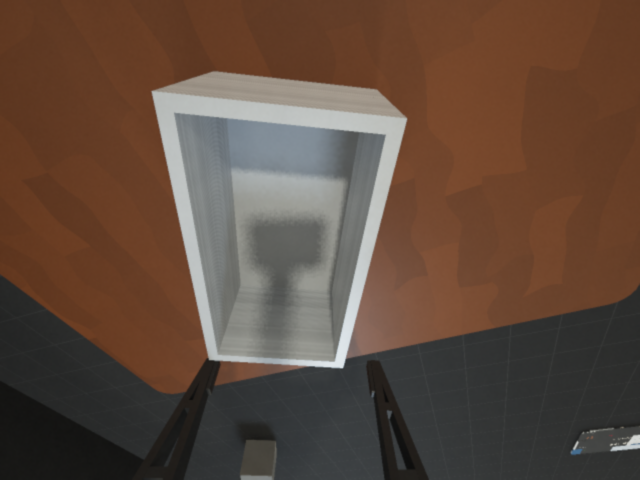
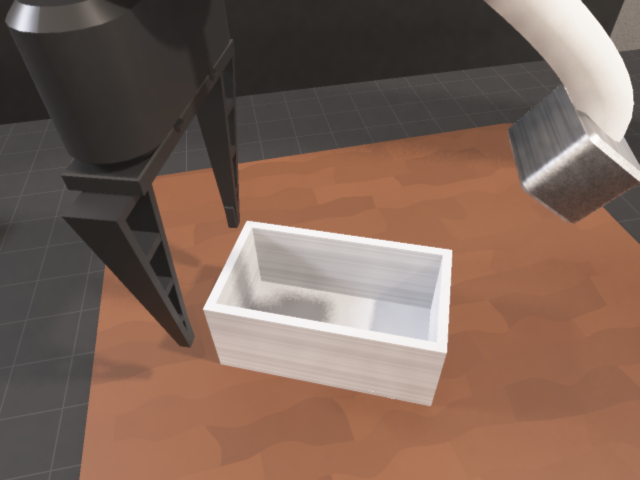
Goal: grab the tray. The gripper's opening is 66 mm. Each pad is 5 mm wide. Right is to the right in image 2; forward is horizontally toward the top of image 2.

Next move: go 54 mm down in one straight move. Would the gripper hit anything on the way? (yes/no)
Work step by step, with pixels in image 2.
Path of the gripper's tip: [213, 276] to [231, 341]
Height above the table: 40 mm to -14 mm
After 40 mm, a finger hits the table at [203, 384].
Answer: yes
